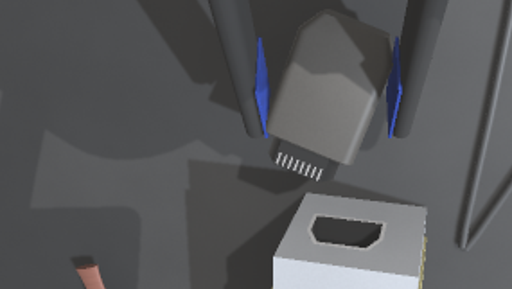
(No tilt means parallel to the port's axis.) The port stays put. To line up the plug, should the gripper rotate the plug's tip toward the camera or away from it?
Rotate the tip 3.3° away from the camera.
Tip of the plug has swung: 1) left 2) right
1
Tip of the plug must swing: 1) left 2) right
2
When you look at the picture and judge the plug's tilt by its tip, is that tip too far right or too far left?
The tip is too far left.
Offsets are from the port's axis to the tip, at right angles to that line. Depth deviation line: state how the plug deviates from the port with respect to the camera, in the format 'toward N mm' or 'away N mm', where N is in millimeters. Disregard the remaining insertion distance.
away 2.7 mm
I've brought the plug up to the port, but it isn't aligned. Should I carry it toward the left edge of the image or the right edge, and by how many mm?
The right edge, 13.7 mm
